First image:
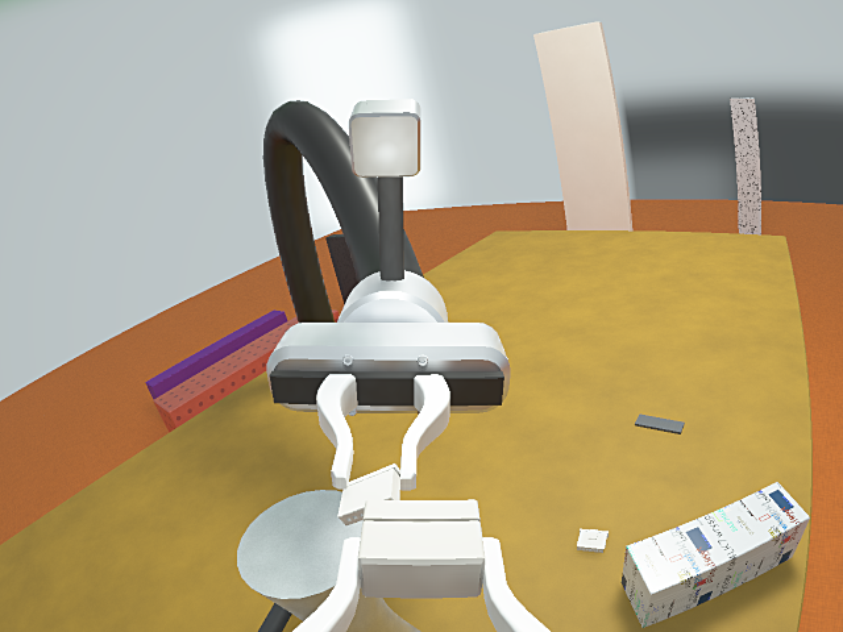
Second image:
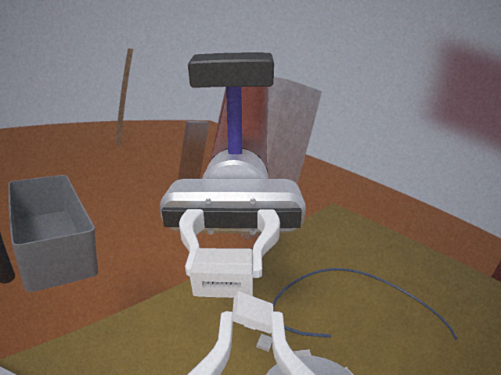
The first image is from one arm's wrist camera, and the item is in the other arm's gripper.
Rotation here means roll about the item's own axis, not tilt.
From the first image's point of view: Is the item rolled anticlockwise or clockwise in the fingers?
anticlockwise
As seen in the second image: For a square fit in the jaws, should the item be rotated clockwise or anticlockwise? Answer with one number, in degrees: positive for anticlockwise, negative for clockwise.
28.6
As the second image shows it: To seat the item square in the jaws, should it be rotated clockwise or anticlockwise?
anticlockwise
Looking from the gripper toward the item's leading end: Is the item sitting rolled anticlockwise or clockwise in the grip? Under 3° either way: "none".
clockwise
